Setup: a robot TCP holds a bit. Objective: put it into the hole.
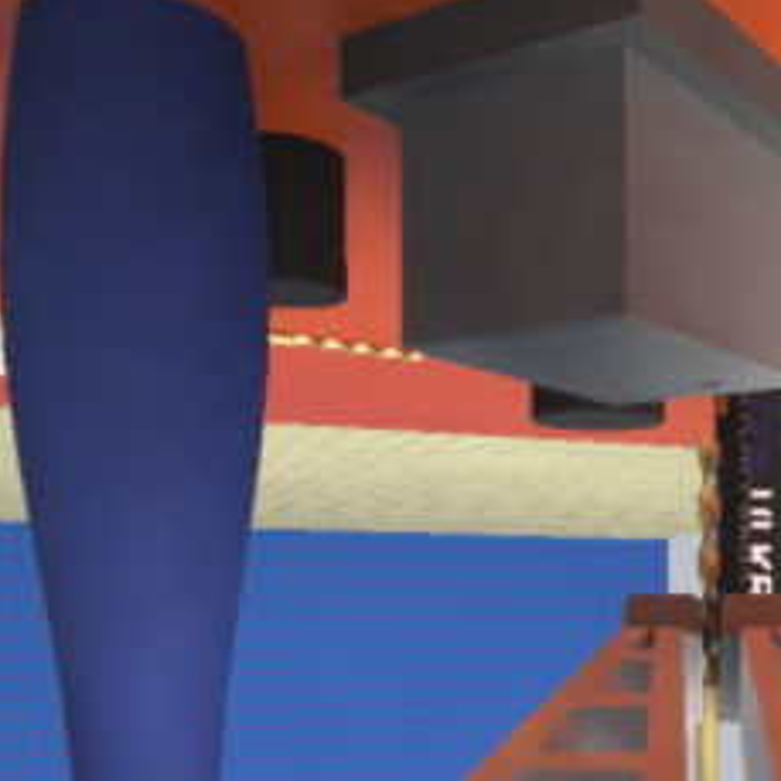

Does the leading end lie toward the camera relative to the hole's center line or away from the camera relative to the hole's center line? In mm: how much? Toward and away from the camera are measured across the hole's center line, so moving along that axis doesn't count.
Can't tell exactly from this view: somewhere between 2 mm toward and 9 mm away. I'd look again from closer, or from another side.
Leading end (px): (708, 439)
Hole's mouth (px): (708, 384)
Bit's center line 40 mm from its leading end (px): (707, 739)
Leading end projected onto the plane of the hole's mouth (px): (708, 384)
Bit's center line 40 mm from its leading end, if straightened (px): (707, 739)
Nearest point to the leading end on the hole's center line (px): (708, 439)
